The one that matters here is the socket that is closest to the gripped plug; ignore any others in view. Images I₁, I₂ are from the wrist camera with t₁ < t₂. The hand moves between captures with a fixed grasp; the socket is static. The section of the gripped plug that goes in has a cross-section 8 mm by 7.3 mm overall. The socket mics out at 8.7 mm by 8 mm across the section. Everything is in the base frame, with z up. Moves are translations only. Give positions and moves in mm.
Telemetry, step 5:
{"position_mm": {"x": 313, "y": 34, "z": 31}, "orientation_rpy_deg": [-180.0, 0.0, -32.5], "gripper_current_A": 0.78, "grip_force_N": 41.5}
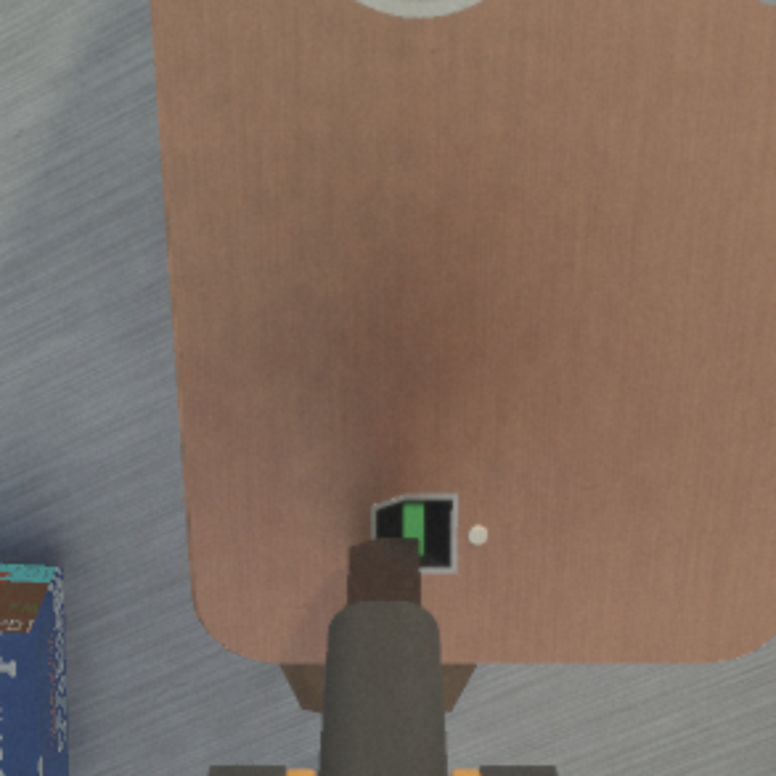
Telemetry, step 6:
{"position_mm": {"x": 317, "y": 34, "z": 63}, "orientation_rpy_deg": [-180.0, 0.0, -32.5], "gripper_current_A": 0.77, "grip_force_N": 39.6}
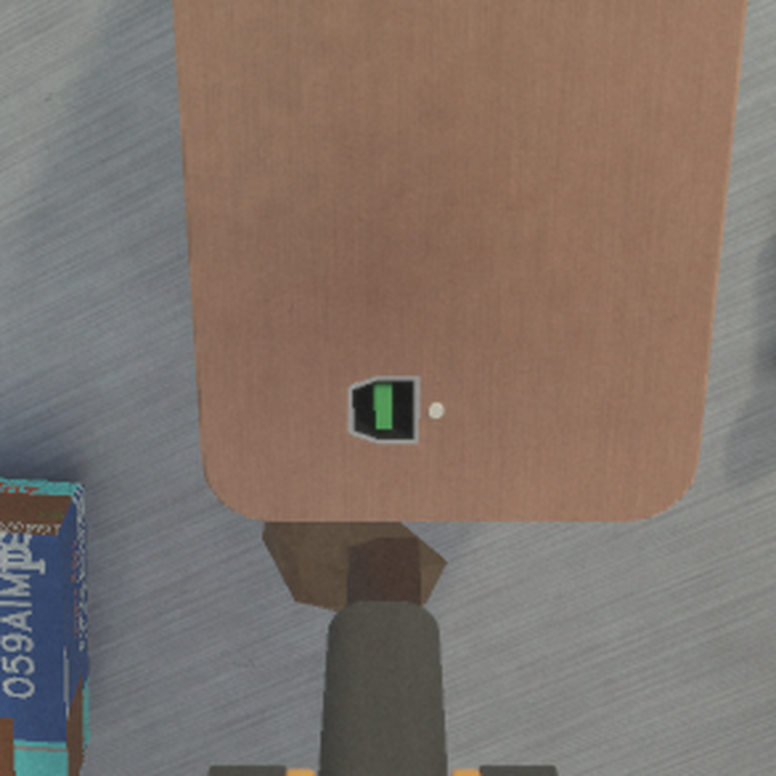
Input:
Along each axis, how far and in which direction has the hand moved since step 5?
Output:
{"x": 4, "y": 0, "z": 32}

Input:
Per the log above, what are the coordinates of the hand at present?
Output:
{"x": 317, "y": 34, "z": 63}

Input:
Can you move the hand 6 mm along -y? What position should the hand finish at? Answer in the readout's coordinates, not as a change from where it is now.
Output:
{"x": 317, "y": 28, "z": 63}

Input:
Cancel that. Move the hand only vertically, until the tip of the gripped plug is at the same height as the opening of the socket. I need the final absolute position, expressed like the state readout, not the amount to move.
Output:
{"x": 317, "y": 34, "z": 28}
